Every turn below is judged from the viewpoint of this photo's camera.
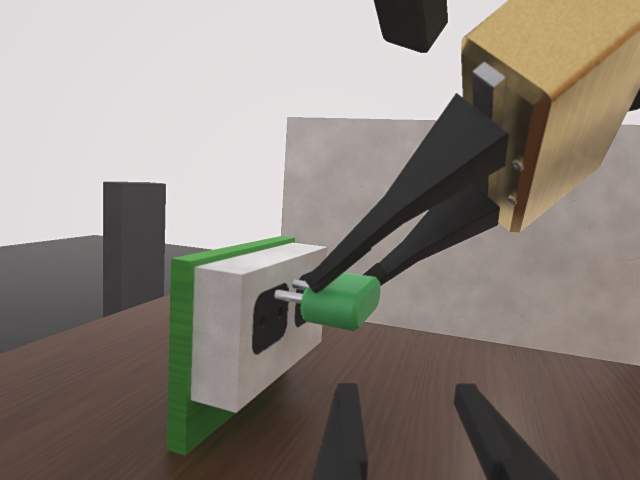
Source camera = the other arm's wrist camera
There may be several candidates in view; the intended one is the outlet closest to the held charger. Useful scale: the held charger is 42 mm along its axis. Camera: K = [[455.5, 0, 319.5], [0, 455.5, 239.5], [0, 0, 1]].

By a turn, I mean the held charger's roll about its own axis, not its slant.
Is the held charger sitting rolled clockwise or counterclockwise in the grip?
Counterclockwise

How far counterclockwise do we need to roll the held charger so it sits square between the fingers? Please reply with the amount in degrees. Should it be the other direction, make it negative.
-29
